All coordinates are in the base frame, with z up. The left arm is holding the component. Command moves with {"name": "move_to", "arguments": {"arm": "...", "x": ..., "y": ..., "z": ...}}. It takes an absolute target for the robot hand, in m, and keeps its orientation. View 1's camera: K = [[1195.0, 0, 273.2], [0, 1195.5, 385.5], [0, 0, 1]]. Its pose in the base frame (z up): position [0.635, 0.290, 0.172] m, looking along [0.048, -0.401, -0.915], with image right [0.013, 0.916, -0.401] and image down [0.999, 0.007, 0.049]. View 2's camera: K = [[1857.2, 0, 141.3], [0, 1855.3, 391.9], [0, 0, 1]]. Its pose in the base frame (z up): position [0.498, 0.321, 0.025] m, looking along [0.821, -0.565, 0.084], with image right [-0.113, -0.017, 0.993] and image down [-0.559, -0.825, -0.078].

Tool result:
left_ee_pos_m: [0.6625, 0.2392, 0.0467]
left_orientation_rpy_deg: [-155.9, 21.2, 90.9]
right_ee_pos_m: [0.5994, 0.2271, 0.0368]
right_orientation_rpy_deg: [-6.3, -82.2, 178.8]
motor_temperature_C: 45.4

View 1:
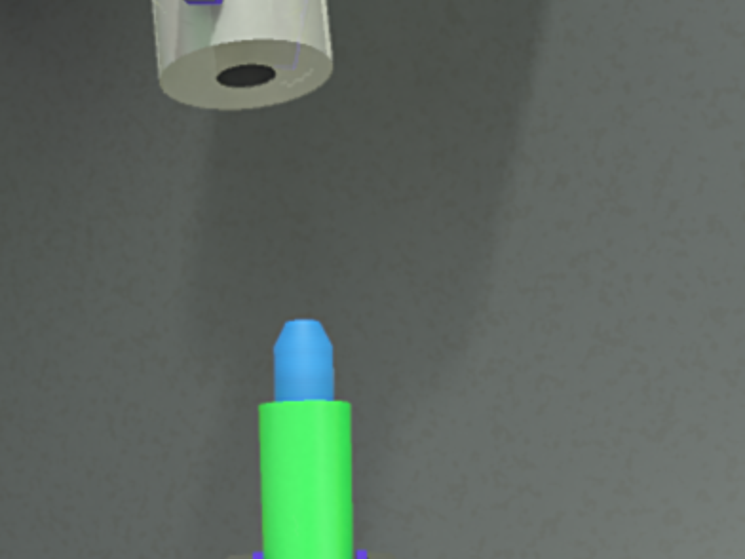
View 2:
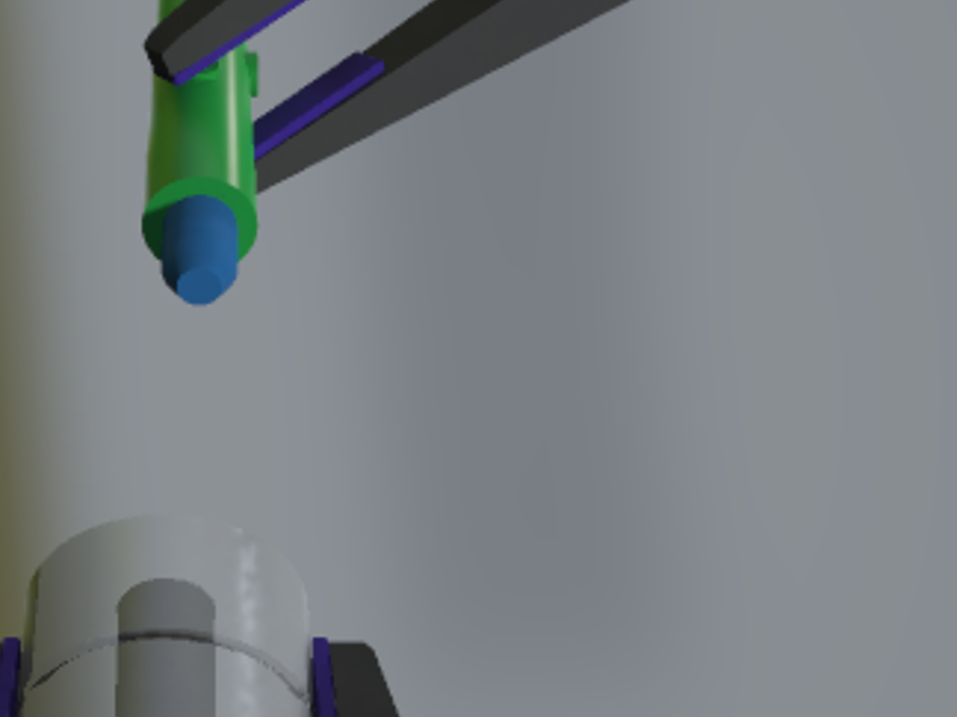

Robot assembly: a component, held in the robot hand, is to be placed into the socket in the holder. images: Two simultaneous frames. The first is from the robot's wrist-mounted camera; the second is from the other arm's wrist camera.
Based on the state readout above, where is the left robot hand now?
[0.6625, 0.2392, 0.0467]
